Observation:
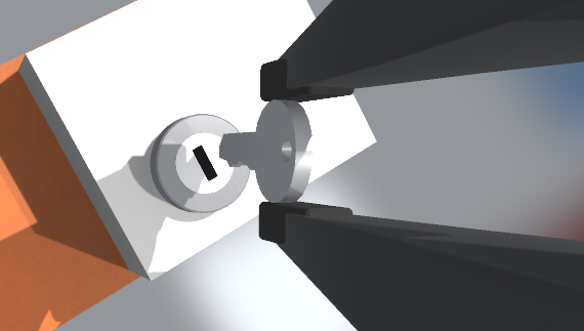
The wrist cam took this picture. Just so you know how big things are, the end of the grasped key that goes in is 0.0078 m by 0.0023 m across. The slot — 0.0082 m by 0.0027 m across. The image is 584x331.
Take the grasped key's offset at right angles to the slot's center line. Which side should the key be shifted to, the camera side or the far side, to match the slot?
The camera side, 2.7 mm.
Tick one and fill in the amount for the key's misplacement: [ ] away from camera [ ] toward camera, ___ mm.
Away from camera, 2.7 mm
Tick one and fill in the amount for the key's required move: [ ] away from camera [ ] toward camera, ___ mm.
Toward camera, 2.7 mm
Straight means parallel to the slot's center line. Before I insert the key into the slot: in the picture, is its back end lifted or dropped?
Dropped
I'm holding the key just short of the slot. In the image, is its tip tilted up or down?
Up
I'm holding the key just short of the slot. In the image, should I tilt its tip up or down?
Down
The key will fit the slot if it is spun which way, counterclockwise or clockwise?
counterclockwise
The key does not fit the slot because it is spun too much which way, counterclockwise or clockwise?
clockwise
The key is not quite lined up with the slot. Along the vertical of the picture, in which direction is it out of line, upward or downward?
Upward
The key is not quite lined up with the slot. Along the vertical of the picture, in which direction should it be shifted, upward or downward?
Downward
